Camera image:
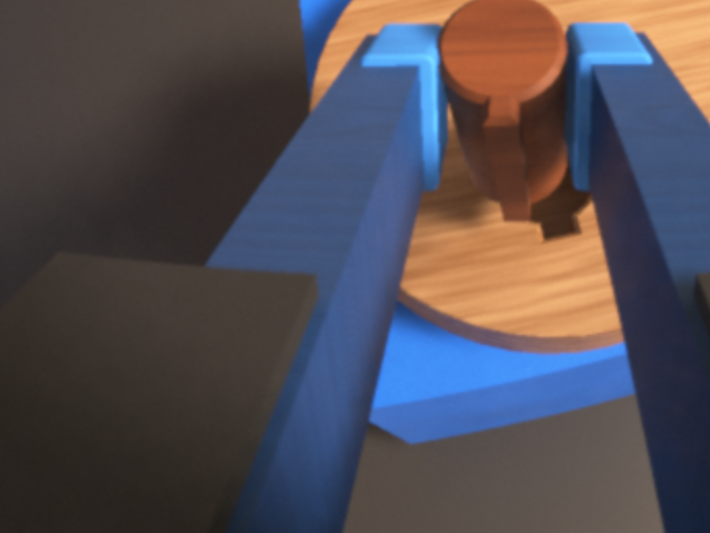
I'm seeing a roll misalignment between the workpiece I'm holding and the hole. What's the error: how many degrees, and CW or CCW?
13° CW
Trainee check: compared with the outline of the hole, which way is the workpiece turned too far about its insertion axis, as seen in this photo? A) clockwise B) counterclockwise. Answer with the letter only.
A
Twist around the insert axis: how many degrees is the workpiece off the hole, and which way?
13°, clockwise
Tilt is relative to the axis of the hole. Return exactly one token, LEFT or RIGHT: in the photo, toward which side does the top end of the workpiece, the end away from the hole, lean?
LEFT
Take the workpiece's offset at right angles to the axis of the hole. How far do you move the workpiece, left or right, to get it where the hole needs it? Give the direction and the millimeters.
5.3 mm right
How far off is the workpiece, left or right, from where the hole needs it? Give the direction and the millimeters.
5.3 mm left
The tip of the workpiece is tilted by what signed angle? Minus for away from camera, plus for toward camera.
-2°
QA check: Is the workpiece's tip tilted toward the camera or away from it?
The tip is tilted 2° away from the camera.
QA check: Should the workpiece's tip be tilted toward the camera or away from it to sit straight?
The tip should be tilted 2° toward the camera.
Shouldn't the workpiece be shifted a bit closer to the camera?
No
